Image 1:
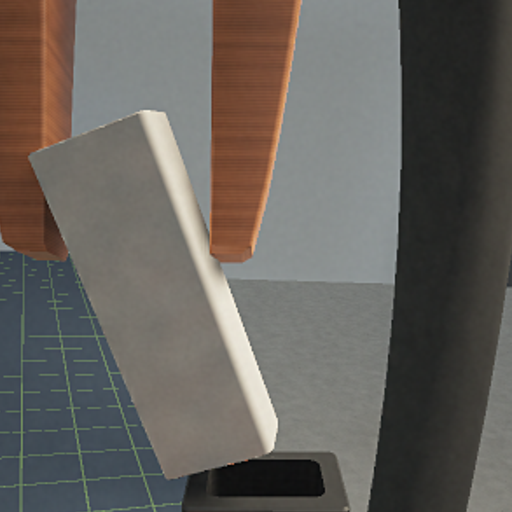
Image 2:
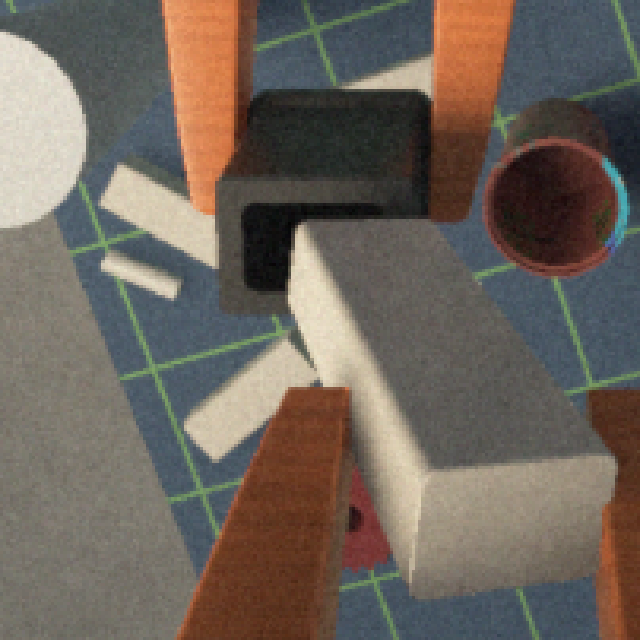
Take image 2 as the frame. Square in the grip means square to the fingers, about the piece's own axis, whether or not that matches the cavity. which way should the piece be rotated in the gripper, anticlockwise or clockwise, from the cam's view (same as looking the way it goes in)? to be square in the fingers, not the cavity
anticlockwise
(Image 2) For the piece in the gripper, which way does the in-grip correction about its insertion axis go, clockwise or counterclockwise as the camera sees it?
counterclockwise
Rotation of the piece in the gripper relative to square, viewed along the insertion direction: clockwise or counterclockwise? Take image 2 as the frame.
Clockwise
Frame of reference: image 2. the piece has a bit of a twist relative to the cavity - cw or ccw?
cw
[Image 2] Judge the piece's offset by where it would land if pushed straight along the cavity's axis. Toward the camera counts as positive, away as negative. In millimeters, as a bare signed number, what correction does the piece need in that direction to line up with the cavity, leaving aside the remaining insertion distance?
-1.8
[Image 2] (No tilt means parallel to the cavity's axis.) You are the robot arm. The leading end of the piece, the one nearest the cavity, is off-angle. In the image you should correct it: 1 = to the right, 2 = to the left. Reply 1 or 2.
1
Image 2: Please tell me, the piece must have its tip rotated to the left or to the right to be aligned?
To the right.
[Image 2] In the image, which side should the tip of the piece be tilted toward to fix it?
Right
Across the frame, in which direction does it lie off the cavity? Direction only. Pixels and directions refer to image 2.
right
